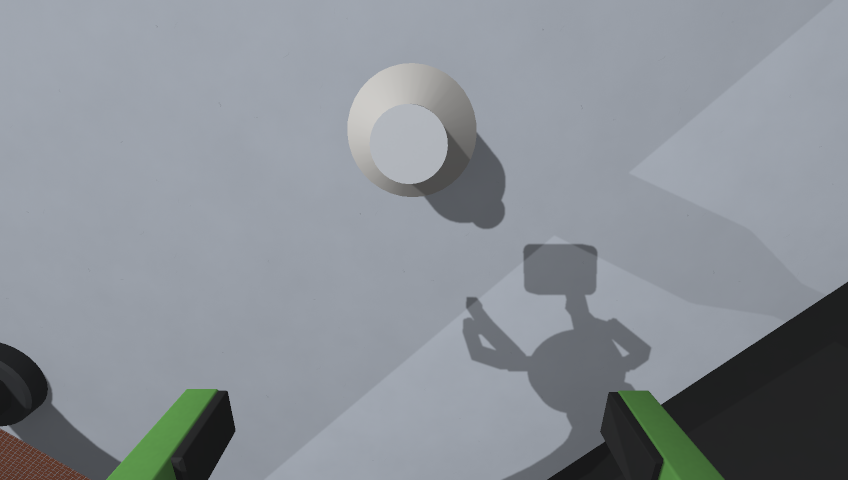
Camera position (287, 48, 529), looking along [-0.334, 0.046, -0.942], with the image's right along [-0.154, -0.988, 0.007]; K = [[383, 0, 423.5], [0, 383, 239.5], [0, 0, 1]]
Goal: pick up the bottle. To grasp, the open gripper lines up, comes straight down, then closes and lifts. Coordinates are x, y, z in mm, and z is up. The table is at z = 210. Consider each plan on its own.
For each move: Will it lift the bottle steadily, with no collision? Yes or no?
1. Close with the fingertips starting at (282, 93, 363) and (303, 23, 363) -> No
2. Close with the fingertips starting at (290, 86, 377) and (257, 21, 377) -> Yes
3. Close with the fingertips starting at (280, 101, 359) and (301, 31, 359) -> No
